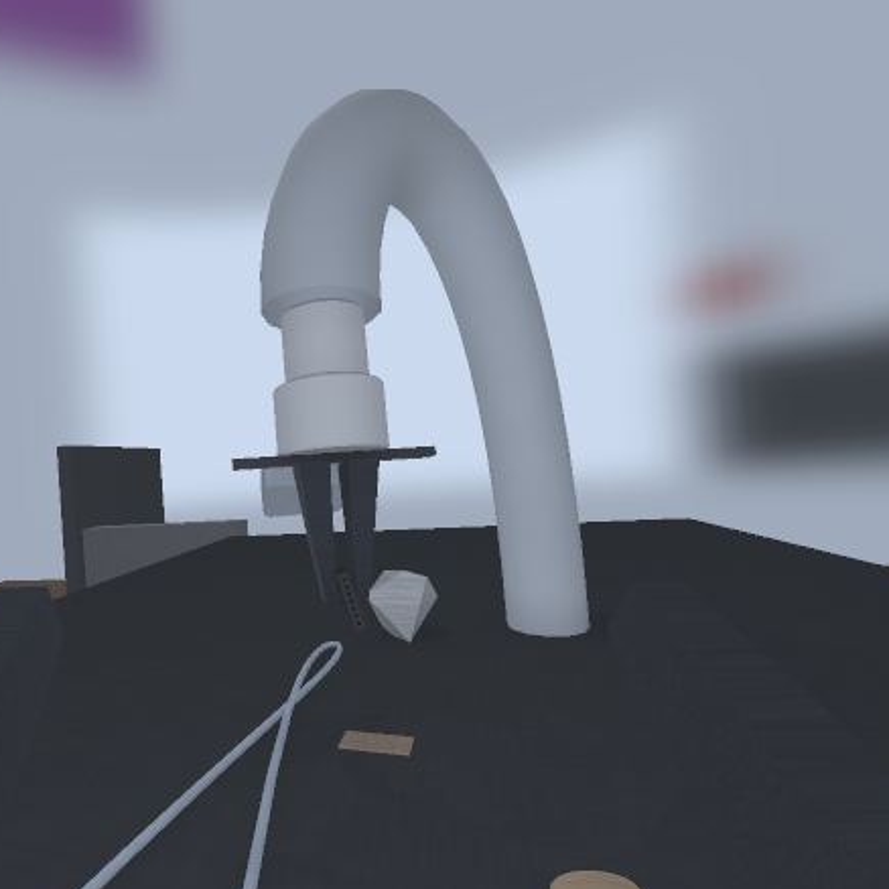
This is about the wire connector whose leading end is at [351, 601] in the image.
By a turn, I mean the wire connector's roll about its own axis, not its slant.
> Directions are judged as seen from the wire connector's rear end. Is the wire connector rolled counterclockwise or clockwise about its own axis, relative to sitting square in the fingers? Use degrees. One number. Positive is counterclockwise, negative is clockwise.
-14
